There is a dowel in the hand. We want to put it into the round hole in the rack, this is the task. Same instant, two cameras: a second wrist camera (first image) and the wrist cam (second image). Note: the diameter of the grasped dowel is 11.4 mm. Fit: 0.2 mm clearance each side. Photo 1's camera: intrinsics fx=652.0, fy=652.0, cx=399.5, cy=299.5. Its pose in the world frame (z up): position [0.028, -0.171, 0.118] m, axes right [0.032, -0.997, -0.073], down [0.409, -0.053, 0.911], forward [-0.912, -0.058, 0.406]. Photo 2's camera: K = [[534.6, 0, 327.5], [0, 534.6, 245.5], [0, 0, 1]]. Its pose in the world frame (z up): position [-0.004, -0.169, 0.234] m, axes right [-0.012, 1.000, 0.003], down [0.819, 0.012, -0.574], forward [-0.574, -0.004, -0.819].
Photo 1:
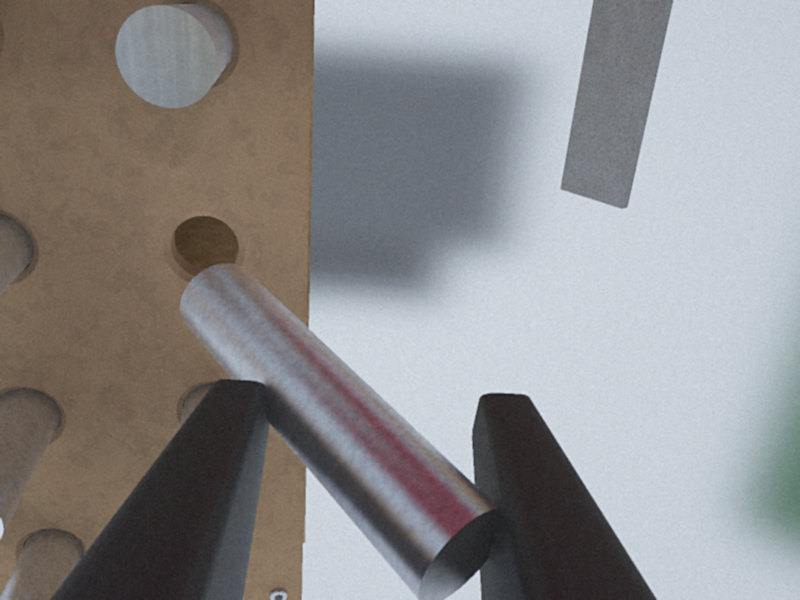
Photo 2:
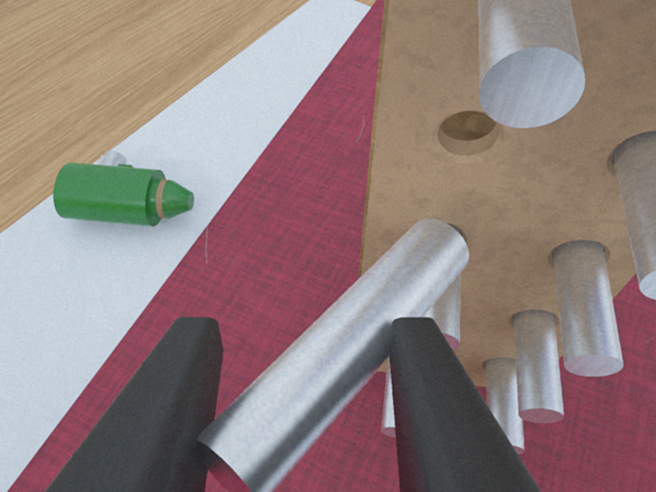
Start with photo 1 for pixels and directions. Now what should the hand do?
Swing the dowel's back end 31.3° left, pivoting on its tip. Move the dowel 3.8 mm left and 3.0 mm away from the camera. Then slide it straight in.

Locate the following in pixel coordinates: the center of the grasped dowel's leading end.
x=218, y=298

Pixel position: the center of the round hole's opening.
x=204, y=249

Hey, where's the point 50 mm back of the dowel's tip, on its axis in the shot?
x=457, y=549

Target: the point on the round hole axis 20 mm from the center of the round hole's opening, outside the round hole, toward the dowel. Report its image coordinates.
x=191, y=294

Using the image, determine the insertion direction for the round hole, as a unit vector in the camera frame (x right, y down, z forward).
[-0.17, -0.41, 0.89]

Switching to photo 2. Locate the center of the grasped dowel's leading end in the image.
x=438, y=246

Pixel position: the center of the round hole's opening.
x=467, y=138

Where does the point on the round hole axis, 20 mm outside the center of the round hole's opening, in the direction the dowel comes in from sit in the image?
x=467, y=216

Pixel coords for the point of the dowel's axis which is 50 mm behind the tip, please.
x=230, y=469

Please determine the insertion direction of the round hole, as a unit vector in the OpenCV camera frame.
[0.15, -0.81, 0.57]

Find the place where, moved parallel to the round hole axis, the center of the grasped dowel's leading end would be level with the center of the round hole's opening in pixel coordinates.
x=443, y=142

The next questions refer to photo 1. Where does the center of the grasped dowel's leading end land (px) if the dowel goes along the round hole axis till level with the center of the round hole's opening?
x=229, y=239
